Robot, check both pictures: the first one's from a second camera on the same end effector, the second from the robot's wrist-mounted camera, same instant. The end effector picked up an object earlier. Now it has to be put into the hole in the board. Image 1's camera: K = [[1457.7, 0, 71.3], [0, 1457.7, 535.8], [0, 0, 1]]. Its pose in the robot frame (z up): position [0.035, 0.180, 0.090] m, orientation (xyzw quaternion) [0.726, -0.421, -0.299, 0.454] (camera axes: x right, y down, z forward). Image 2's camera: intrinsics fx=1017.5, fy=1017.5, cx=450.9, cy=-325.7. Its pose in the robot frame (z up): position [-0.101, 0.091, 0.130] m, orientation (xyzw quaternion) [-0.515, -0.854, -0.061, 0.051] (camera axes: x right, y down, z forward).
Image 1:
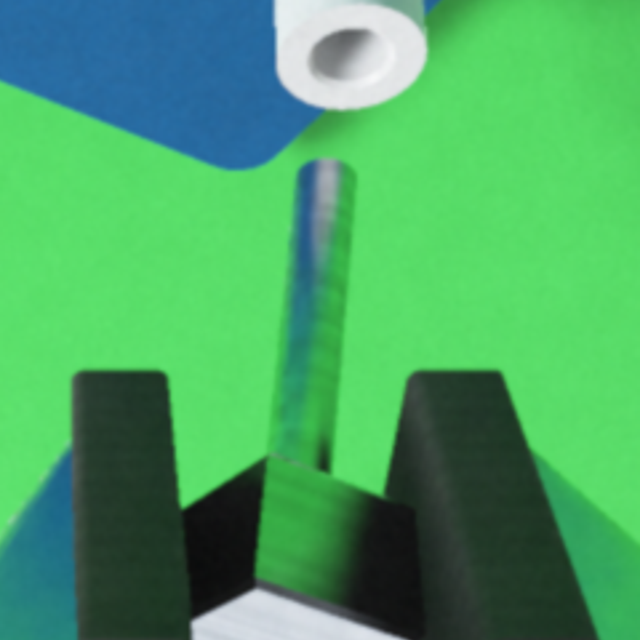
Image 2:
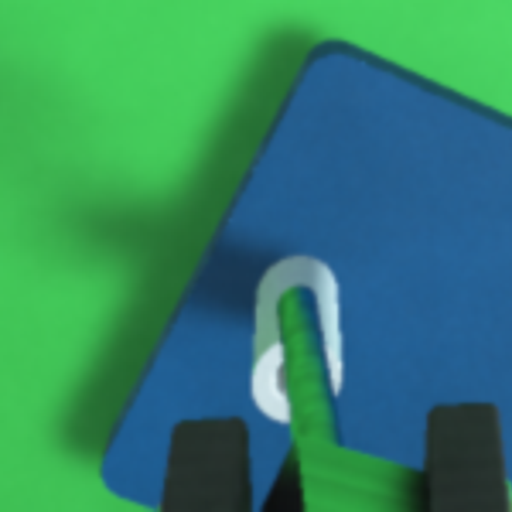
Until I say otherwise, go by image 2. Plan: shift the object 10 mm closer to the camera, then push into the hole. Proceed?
Not yet. That move goes the wrong way. Tilt the object's tail end 6 deg left, pivoting on its tip. Move the object 10 mm farther from the camera. Then push it straight in.
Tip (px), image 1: [326, 178]
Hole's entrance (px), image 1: [350, 59]
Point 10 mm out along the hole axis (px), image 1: [354, 179]
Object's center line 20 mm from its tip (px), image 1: [303, 415]
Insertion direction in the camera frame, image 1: [0.05, -0.91, 0.41]
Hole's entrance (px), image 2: [297, 379]
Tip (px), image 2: [297, 305]
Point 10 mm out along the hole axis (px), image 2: [297, 451]
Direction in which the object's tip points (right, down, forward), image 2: [-0.24, -0.05, 0.97]
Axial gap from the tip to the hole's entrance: 2 mm
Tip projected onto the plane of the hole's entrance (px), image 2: [297, 293]
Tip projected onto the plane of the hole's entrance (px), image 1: [325, 155]

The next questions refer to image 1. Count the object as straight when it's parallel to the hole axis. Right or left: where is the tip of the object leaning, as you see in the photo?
right

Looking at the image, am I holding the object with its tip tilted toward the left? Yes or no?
No
